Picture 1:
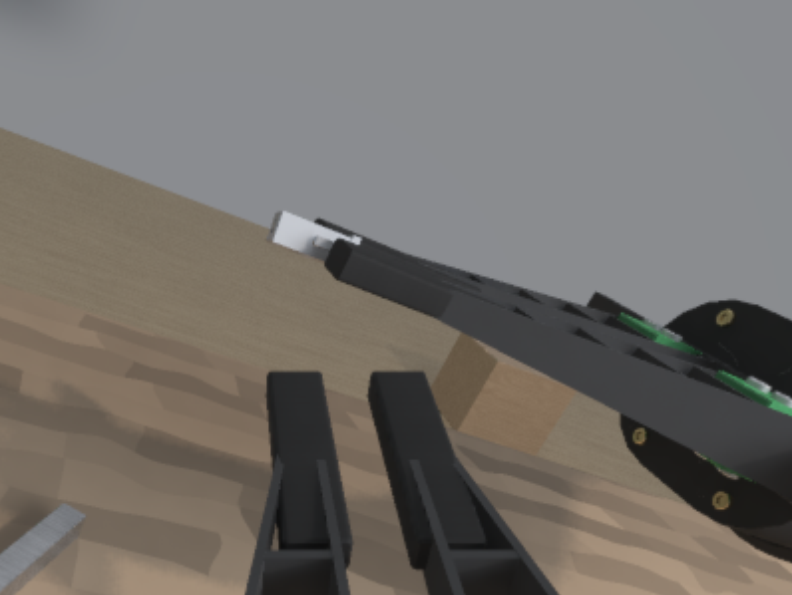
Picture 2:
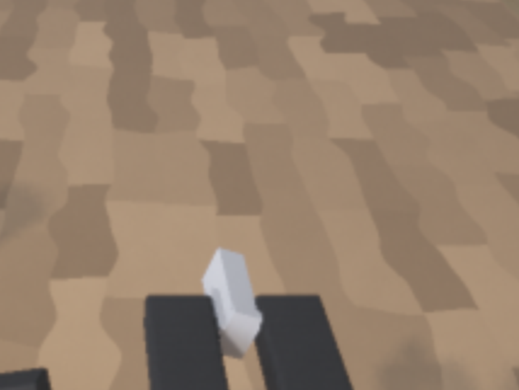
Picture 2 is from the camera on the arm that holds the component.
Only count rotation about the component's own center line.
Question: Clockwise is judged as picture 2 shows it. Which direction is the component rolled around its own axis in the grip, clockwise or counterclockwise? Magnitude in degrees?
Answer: Clockwise, 18 degrees
